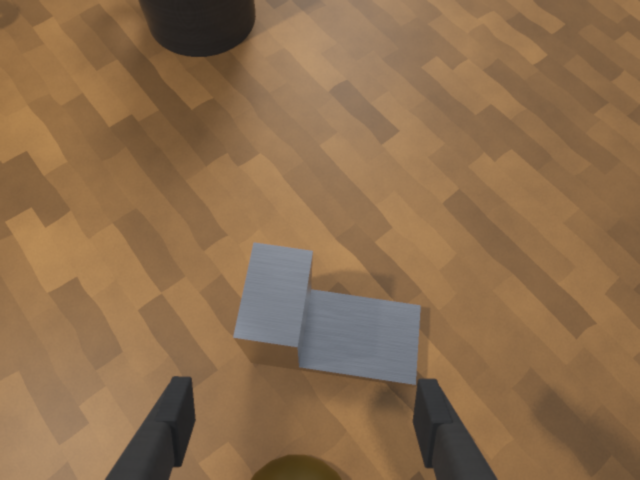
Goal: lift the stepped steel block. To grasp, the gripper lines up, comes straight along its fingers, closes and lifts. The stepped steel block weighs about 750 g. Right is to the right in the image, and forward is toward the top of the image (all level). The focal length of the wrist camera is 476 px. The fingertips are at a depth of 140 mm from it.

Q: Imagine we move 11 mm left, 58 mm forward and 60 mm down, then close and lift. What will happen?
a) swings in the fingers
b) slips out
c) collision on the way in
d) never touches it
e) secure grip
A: e

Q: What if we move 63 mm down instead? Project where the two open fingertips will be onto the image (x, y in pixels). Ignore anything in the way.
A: (226, 410) and (382, 411)

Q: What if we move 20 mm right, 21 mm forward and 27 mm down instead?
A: (270, 343) and (447, 345)

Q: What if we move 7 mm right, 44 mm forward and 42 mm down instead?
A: (243, 293) and (401, 295)

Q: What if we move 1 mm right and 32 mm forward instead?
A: (207, 294) and (410, 297)

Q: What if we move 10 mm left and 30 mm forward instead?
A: (171, 300) and (375, 303)

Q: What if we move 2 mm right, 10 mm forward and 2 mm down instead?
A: (204, 364) and (416, 366)

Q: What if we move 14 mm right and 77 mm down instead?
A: (263, 412) and (409, 413)
